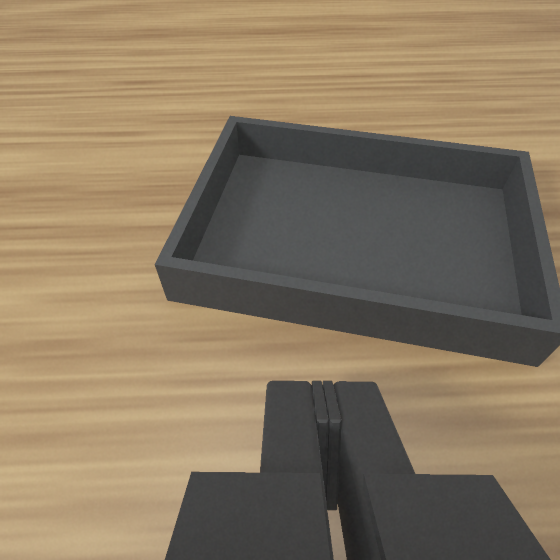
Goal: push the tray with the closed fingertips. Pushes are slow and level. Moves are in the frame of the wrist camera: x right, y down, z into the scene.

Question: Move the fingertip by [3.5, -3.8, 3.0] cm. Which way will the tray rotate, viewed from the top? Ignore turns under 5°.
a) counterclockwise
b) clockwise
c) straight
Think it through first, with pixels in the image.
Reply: The push goes from [320, 420] to [421, 271].
In the image, it goes mostly up.
The center of mass is at [357, 228]. Projected to the push's height, it's at [360, 215].
The push's line passes right of the center of mass.
Pushing up, right of the center of mass, turns it counterclockwise.
Answer: a
